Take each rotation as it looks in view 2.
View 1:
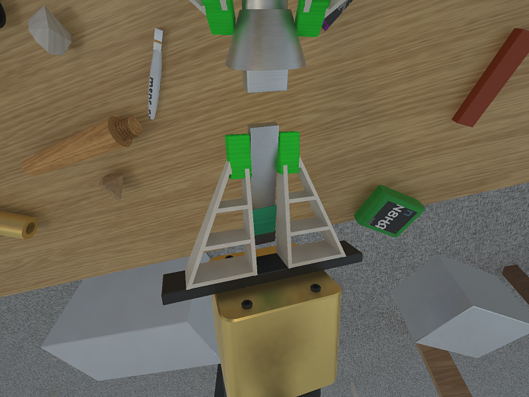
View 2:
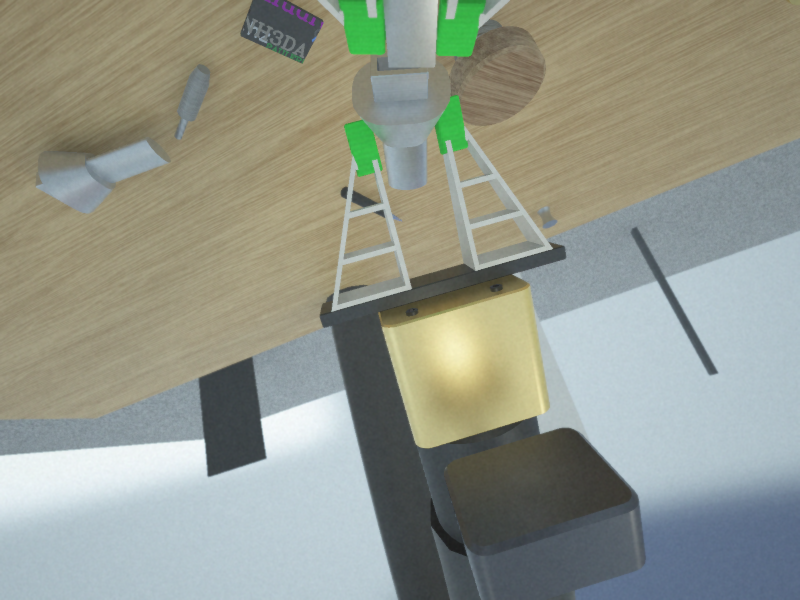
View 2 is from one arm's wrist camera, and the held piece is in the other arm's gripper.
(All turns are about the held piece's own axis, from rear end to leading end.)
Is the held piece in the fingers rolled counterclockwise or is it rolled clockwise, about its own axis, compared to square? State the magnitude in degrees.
Clockwise, 15°
